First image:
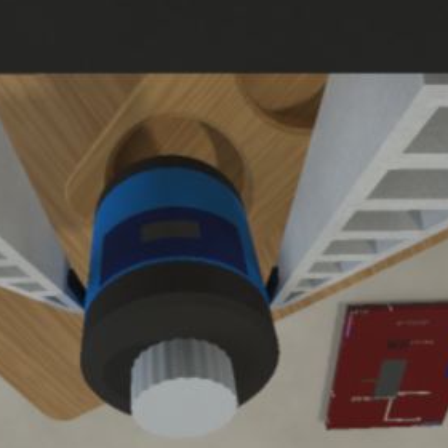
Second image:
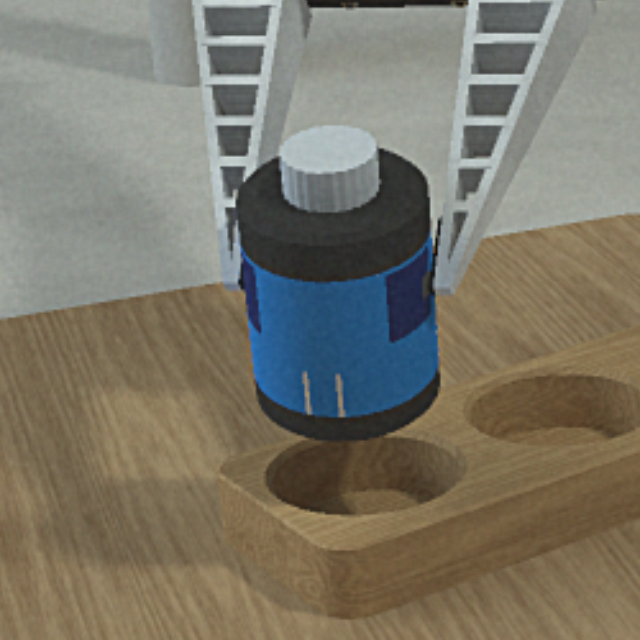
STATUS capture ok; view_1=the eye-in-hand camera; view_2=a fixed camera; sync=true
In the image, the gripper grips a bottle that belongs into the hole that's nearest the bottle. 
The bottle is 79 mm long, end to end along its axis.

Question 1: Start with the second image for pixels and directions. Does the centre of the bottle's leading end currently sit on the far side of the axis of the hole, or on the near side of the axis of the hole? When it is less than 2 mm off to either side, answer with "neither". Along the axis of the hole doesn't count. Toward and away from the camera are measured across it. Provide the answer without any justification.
neither
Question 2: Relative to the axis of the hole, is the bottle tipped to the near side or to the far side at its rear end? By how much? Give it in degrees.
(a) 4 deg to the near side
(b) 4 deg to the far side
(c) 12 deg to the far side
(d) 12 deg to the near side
d
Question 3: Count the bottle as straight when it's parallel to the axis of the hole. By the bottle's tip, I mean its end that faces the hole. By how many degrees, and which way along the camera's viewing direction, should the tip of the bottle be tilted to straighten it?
12° toward the camera
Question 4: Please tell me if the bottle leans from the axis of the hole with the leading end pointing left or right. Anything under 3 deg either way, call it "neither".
neither
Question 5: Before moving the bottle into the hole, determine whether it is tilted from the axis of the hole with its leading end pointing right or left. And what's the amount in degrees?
0 deg
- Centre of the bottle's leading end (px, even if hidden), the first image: [171, 223]
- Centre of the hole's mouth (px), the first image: [179, 193]
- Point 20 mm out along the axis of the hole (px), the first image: [178, 213]
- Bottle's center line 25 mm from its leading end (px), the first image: [174, 269]
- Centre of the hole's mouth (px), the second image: [365, 469]
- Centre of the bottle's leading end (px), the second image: [348, 391]
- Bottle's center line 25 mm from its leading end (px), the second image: [342, 318]
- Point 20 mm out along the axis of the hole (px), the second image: [360, 405]
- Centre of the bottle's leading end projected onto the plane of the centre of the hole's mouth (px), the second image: [355, 471]
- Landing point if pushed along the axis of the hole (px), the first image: [173, 197]
